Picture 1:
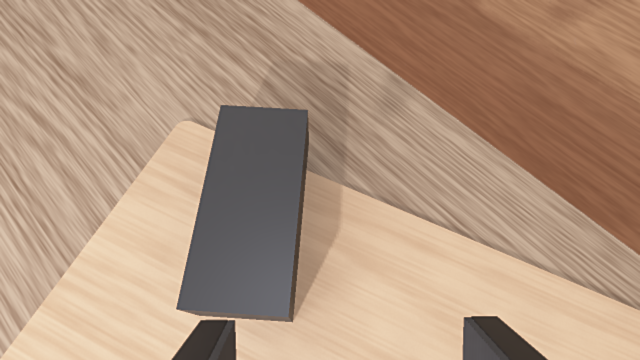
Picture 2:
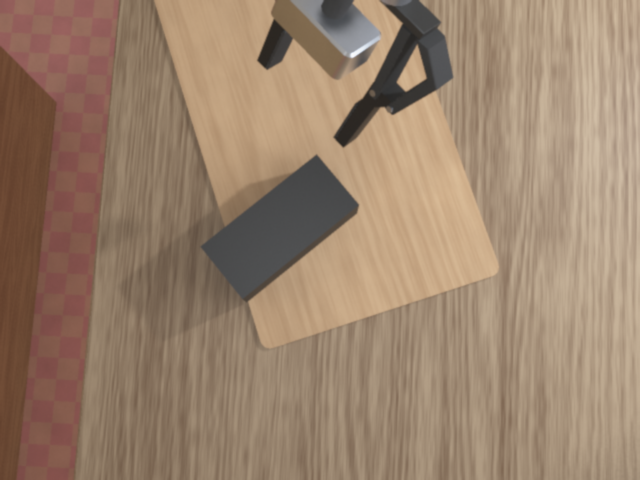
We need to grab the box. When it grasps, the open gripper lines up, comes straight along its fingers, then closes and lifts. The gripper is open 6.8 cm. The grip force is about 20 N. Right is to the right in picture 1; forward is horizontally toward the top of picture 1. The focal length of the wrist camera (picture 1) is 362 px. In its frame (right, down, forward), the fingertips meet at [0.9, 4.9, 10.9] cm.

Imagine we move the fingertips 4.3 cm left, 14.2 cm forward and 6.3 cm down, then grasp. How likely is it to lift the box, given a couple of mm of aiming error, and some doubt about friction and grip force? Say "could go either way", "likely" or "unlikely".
unlikely

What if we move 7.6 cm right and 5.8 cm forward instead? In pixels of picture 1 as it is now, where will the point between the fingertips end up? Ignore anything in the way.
[548, 173]
